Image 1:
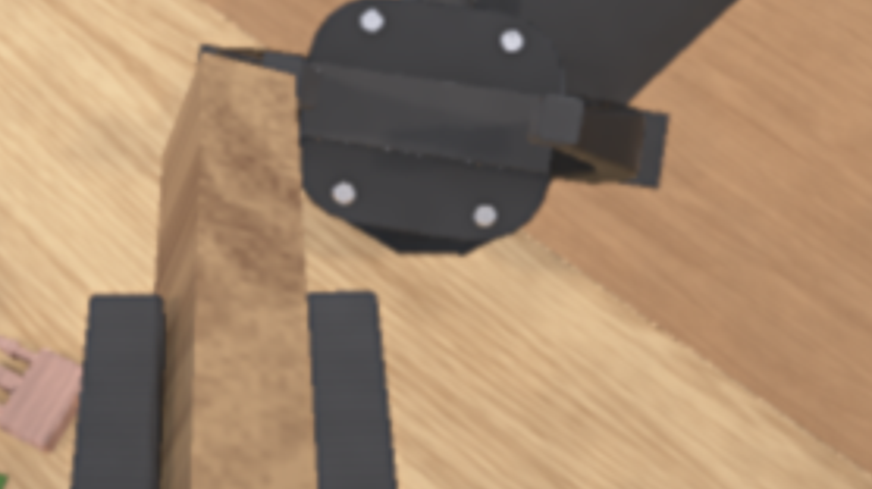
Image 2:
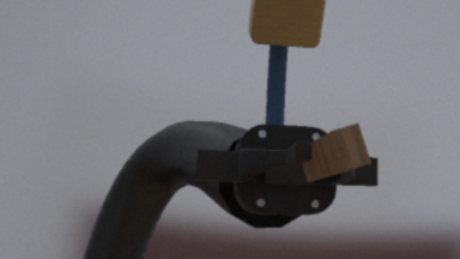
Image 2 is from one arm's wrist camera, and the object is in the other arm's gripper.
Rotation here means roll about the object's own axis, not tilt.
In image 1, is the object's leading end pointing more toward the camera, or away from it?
Away

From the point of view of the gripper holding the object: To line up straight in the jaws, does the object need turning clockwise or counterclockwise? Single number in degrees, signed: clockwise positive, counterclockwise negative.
-19

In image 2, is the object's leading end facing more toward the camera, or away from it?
Toward

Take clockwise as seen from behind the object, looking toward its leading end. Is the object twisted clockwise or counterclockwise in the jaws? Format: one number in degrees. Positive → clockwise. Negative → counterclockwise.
19

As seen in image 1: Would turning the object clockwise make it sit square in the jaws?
No

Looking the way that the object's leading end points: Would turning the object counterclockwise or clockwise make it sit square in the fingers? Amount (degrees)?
19° counterclockwise
